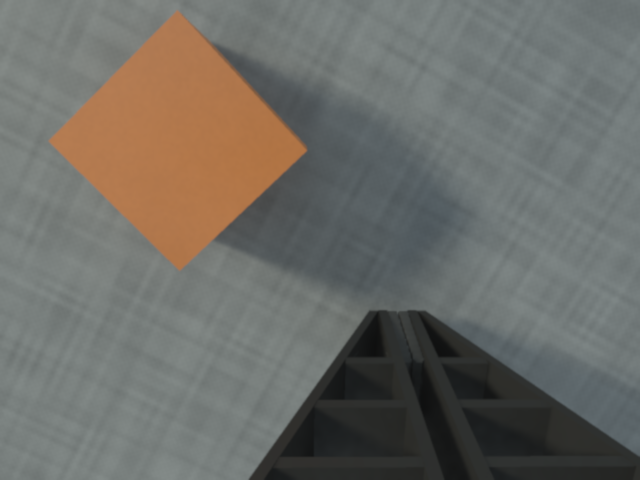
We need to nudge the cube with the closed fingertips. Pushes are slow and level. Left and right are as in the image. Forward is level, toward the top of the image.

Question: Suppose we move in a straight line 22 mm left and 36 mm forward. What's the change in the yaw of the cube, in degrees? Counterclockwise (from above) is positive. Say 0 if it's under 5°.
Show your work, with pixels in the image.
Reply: The push goes from (394, 346) to (269, 143).
In the image, it goes mostly up.
The center of mass is at (195, 144). Projected to the push's height, it's at (203, 143).
The push's line passes right of the center of mass.
Pushing up, right of the center of mass, turns it counterclockwise.
Answer: 20
